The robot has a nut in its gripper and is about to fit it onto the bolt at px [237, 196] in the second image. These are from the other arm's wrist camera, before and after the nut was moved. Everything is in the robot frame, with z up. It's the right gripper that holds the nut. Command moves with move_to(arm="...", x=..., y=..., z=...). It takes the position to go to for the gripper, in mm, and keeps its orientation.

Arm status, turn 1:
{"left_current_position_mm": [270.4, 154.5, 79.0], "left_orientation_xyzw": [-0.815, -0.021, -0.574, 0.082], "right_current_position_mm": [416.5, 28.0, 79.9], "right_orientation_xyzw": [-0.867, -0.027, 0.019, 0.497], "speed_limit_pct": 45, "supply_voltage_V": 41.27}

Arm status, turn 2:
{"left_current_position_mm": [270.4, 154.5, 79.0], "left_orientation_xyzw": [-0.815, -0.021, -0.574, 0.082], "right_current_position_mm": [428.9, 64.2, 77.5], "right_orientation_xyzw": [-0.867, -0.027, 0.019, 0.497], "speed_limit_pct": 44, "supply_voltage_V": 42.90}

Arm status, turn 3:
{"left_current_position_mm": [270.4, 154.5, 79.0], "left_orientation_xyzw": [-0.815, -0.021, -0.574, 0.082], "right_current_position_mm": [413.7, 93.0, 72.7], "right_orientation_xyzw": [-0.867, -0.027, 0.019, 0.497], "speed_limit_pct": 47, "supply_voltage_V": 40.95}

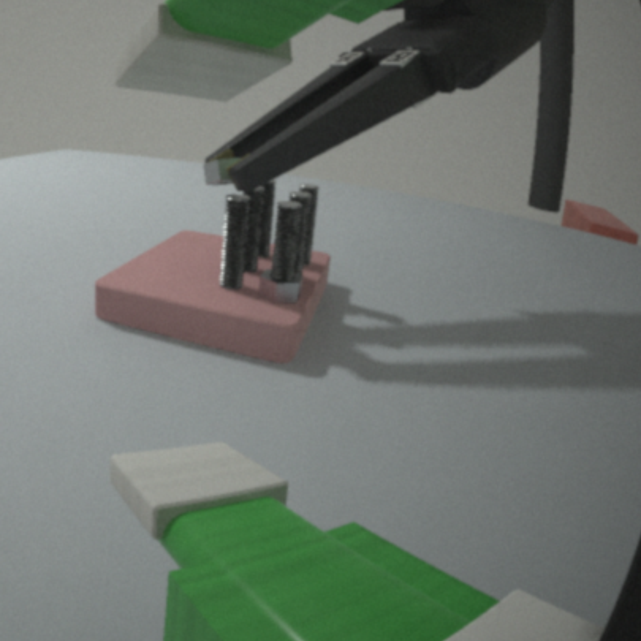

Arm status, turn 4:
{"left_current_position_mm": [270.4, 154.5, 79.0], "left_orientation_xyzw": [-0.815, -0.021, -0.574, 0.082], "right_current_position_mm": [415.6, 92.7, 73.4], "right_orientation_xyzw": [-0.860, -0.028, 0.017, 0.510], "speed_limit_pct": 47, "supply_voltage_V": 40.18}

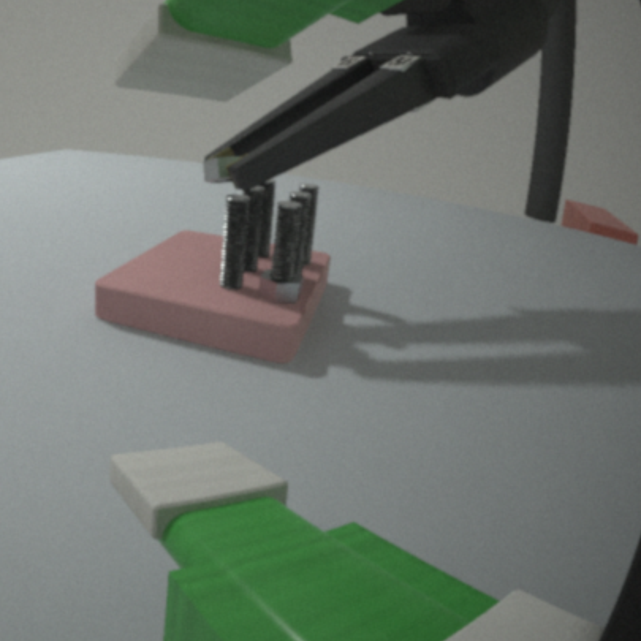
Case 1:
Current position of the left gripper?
[270.4, 154.5, 79.0]
